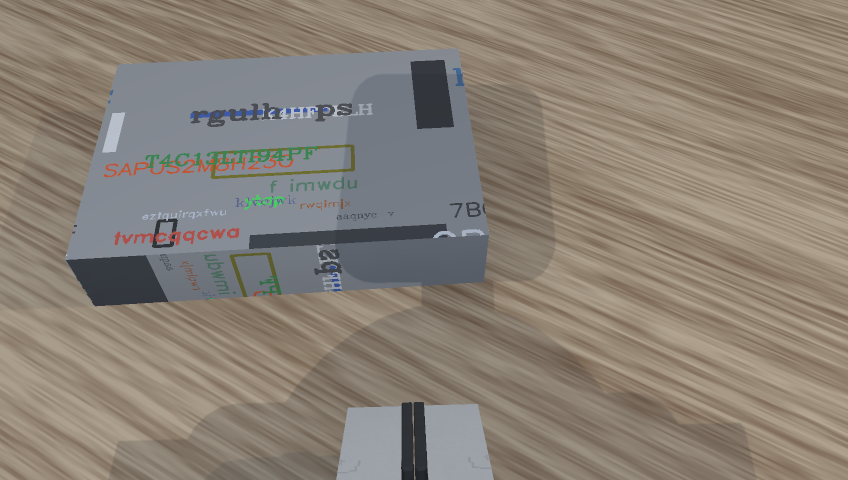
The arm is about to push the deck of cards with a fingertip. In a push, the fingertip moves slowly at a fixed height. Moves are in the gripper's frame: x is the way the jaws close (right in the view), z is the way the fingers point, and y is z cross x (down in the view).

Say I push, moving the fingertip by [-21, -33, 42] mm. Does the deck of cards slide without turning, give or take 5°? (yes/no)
yes

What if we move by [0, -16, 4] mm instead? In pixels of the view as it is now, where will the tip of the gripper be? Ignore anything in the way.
[411, 336]
